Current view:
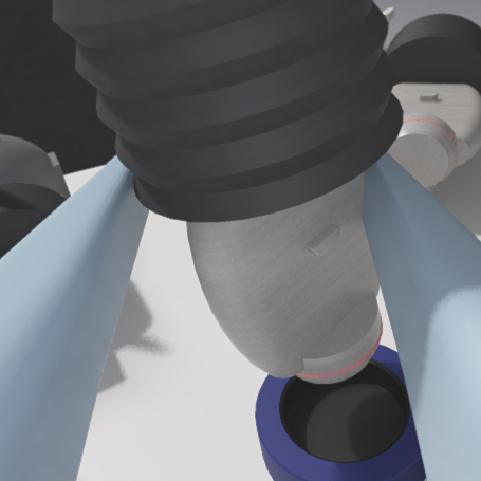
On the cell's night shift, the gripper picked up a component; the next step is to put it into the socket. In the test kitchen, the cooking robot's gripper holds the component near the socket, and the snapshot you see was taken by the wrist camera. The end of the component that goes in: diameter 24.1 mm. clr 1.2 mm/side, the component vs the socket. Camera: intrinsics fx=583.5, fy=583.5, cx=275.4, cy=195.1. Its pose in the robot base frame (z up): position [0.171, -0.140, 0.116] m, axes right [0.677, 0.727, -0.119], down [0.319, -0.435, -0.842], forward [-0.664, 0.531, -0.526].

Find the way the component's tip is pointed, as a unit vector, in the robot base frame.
[0.09, 0.11, -0.99]
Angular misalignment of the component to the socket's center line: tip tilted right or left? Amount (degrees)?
right, 8°
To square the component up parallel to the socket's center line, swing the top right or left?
right
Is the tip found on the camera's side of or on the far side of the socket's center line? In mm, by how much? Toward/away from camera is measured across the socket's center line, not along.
far side, 5.8 mm
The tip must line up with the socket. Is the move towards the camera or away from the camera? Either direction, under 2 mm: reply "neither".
towards
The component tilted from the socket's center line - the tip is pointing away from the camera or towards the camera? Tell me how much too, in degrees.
away, 1°
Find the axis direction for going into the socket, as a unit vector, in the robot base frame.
[0.00, 0.00, -1.00]
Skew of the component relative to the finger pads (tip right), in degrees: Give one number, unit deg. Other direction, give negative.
+17
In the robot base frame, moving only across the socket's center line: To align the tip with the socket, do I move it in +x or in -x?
+x
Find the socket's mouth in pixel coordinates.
(343, 403)
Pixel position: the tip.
(329, 345)
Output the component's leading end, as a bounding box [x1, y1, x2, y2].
[285, 312, 375, 383]
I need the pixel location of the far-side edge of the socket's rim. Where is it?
(338, 356)
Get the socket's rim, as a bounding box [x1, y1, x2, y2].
[282, 356, 406, 459]
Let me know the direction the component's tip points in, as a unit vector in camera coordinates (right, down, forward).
[0.26, 0.81, 0.52]
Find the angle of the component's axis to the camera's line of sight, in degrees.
43°
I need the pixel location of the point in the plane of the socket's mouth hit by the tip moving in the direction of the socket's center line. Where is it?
(333, 382)
